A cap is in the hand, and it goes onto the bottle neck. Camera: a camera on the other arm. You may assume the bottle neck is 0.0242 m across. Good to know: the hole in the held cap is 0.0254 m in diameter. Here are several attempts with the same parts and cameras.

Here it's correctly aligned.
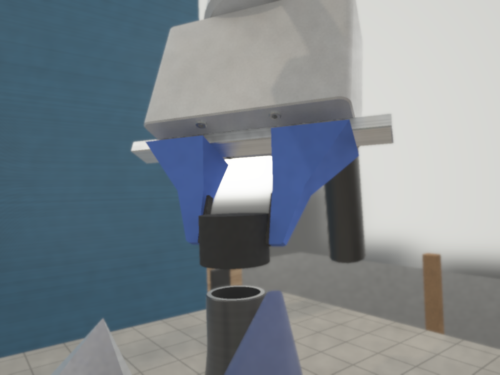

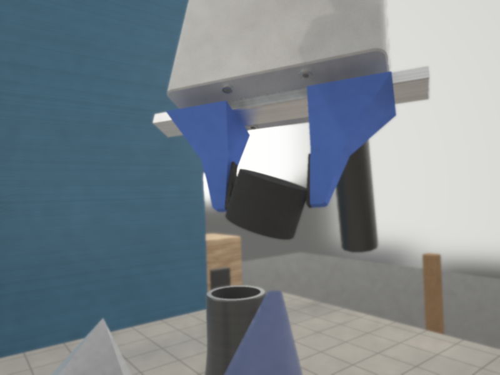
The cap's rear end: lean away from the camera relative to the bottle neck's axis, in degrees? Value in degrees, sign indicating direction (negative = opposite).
-9
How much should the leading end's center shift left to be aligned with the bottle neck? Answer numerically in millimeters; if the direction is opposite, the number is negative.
10.1
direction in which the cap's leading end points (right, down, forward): [-0.29, 0.95, 0.12]
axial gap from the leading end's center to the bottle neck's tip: 26.4 mm

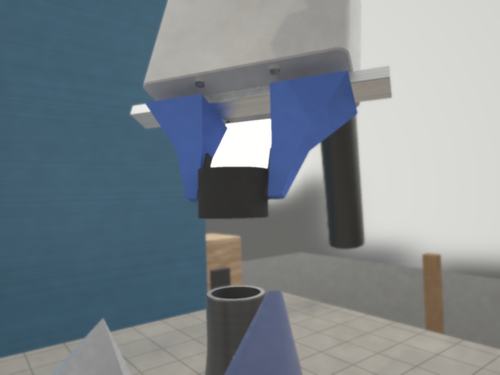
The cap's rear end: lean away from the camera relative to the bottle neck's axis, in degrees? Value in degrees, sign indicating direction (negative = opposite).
1
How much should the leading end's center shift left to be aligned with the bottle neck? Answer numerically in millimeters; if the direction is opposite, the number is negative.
0.0
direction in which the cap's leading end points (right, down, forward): [0.02, 1.00, -0.04]
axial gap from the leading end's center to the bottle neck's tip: 30.0 mm

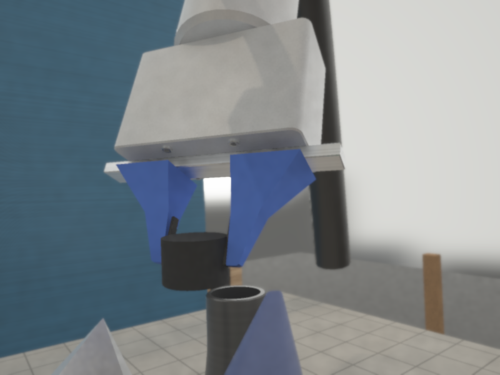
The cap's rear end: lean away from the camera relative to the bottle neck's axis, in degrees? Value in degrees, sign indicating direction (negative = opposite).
-2
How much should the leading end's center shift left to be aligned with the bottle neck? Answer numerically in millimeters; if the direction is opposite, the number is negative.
-16.3
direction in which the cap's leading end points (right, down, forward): [0.03, 1.00, 0.02]
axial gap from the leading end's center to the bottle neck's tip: 2.7 mm

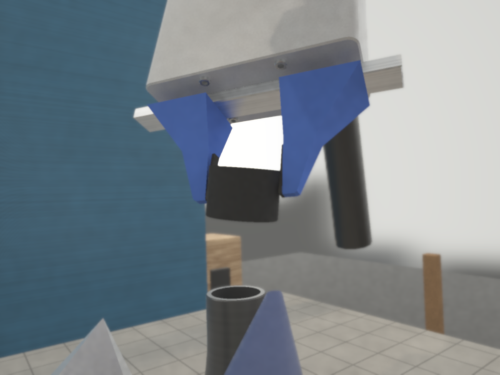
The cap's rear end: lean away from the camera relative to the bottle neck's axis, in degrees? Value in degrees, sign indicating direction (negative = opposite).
-3
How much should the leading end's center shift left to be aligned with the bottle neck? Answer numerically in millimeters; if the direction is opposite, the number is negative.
3.3
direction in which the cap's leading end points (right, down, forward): [-0.07, 1.00, 0.02]
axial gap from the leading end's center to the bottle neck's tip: 29.9 mm

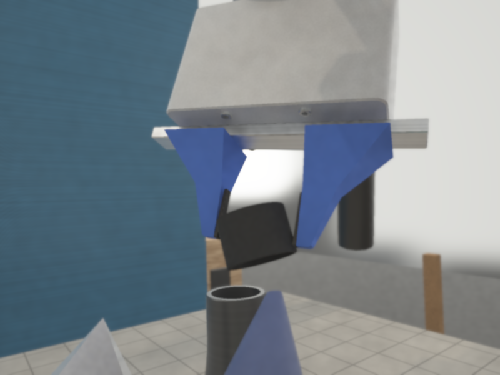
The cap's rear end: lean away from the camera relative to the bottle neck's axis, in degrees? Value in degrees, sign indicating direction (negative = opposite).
15
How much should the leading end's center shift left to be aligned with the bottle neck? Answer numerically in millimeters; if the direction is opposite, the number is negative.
10.9
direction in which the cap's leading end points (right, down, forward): [0.24, 0.93, -0.28]
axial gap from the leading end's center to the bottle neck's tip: 12.9 mm

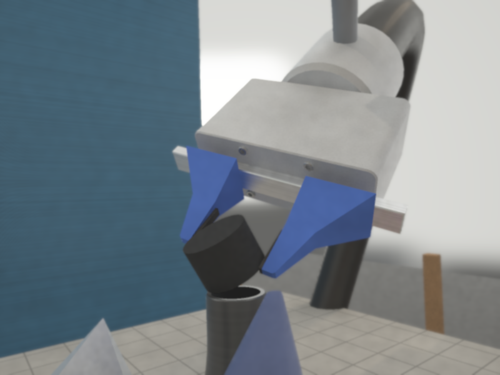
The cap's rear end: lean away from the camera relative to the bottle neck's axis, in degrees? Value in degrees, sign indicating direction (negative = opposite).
-15
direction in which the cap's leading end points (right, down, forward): [0.46, 0.86, 0.23]
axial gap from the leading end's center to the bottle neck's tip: 6.9 mm

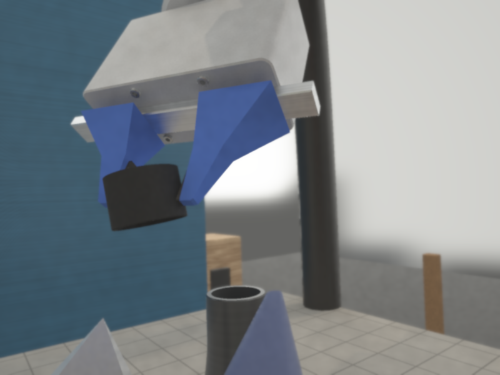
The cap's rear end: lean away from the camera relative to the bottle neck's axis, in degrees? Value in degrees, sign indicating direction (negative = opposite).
6
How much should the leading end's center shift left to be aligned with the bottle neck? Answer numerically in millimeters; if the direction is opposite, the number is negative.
-31.9
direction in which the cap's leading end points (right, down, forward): [0.21, 0.97, -0.10]
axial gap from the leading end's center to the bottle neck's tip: 29.3 mm
